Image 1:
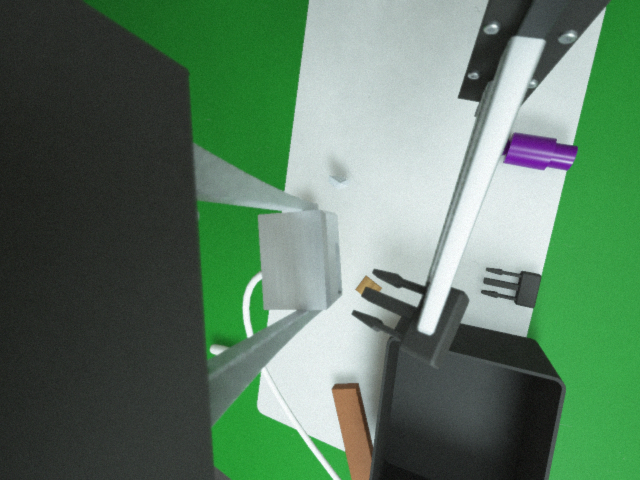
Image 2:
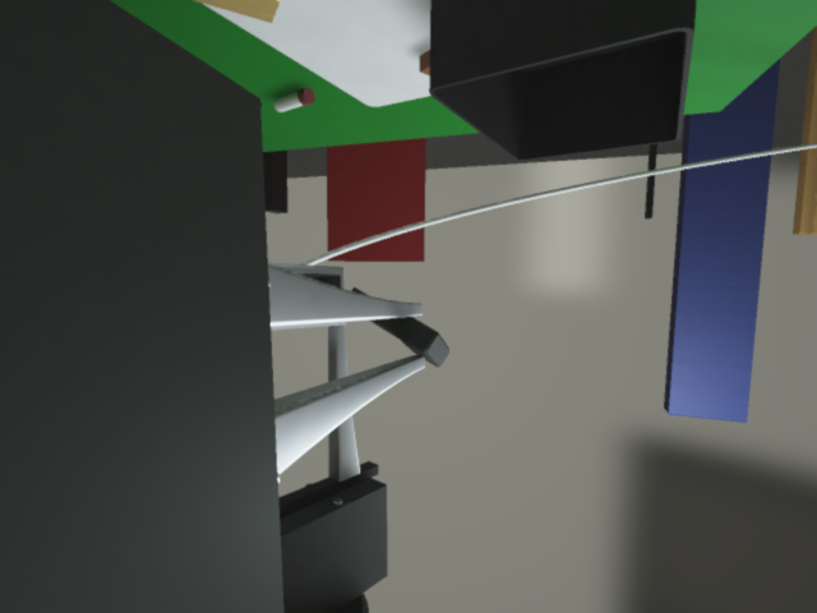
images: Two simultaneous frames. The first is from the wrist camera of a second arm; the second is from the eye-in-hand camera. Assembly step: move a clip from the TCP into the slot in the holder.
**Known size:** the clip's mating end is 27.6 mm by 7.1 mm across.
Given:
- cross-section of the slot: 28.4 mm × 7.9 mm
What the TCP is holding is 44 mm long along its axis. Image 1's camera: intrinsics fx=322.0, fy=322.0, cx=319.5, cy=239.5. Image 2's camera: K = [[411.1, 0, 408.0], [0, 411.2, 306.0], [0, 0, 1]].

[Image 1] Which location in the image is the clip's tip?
(366, 293)
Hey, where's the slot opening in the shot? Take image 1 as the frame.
(338, 267)
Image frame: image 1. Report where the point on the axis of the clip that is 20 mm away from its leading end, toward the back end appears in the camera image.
(400, 308)
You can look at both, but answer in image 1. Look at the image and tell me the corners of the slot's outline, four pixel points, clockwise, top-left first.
(335, 240), (338, 240), (341, 292), (338, 295)
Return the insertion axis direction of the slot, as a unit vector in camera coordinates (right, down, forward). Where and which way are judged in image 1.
[-0.96, 0.06, 0.28]
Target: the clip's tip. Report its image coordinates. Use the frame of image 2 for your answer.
(359, 303)
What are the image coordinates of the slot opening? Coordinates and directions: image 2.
(316, 282)
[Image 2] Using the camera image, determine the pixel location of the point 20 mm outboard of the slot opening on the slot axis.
(343, 278)
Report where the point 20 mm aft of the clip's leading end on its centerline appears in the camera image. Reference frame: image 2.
(394, 324)
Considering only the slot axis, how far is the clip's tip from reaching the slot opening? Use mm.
15.6 mm
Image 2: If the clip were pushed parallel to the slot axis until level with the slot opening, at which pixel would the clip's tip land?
(338, 304)
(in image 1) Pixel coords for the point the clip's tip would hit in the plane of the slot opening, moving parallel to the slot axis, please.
(335, 293)
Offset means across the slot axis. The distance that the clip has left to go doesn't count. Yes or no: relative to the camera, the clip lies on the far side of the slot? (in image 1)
No
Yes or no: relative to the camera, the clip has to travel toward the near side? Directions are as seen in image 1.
No
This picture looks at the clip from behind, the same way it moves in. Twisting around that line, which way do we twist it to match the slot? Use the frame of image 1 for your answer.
Counterclockwise.
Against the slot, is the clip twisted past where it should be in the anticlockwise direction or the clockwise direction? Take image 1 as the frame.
clockwise
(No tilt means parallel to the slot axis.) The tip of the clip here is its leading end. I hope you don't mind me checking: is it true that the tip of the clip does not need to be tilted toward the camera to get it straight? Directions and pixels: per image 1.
No
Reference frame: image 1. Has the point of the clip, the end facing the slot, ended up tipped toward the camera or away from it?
Away from it
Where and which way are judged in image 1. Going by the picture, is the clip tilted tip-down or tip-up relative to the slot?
tip-up
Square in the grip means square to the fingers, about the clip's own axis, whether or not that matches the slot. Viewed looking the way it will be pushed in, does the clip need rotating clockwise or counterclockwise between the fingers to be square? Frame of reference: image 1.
counterclockwise
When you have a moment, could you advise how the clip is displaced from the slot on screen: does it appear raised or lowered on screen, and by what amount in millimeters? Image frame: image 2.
Lowered, 11.7 mm
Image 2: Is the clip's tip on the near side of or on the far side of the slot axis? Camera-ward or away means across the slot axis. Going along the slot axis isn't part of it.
far side
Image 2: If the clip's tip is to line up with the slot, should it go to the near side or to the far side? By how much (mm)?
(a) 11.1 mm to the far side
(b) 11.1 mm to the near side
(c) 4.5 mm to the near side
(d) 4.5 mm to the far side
b
